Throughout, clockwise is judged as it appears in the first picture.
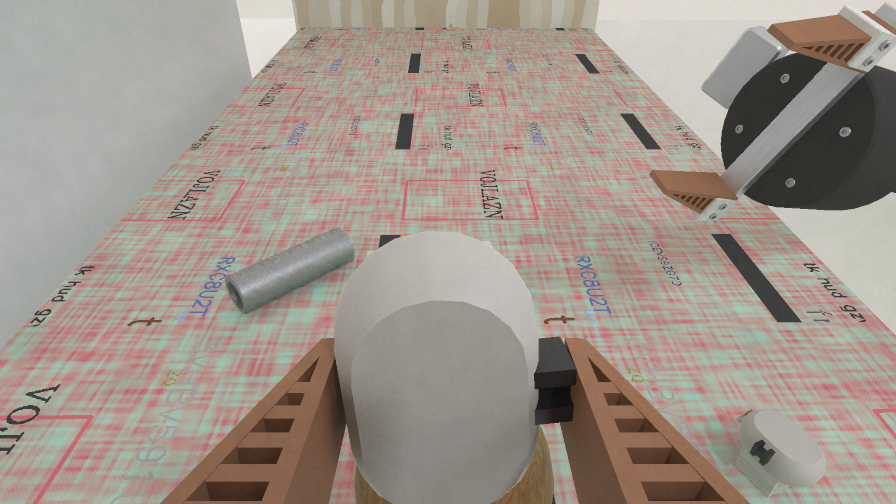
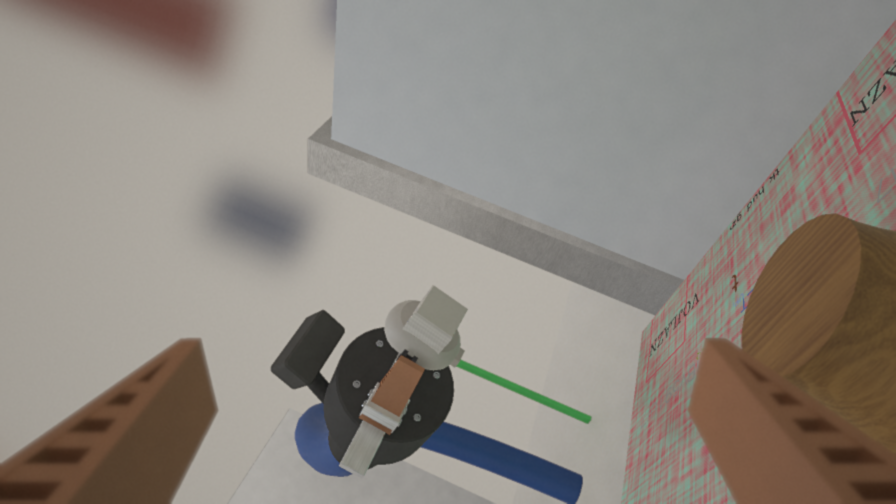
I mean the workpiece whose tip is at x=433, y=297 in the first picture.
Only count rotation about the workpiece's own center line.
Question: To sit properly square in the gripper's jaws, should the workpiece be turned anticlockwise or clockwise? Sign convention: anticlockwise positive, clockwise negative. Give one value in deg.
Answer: -4

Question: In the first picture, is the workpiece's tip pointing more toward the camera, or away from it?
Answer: Away
